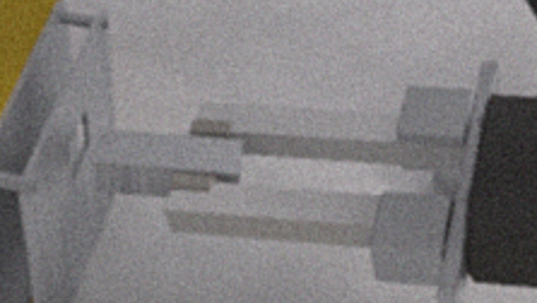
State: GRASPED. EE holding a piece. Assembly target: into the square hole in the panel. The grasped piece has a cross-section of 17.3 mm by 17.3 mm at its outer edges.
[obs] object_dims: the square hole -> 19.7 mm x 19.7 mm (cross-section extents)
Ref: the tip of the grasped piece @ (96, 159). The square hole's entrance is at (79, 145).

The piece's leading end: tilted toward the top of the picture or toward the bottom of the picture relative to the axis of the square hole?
Down
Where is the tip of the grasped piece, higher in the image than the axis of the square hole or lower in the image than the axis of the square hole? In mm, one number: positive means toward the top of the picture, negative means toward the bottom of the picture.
-4.0
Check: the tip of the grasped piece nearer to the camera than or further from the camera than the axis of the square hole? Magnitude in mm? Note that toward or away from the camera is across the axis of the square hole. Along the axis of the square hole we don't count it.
Can't tell exactly from this view: probably between 9.0 mm nearer and 6.0 mm further. I'd look again from closer, or from another side.
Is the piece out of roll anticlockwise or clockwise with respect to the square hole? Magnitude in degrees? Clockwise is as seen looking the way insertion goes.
Anticlockwise, 2°
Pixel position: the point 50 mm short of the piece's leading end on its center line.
(233, 170)
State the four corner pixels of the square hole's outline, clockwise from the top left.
(86, 107), (89, 144), (73, 182), (69, 146)
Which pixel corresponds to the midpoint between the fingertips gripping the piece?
(185, 165)
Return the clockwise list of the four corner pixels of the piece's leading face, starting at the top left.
(99, 126), (101, 156), (94, 193), (91, 163)
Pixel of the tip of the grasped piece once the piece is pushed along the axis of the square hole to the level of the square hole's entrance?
(76, 156)
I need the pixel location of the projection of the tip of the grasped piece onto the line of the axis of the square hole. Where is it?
(99, 149)
